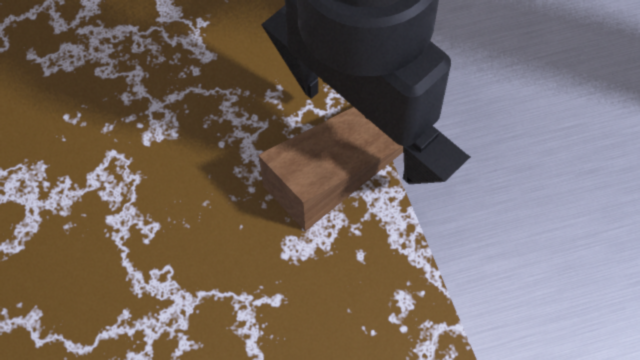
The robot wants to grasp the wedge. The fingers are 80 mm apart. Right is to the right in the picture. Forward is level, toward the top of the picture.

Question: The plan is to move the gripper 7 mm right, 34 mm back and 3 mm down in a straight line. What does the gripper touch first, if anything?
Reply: The wedge
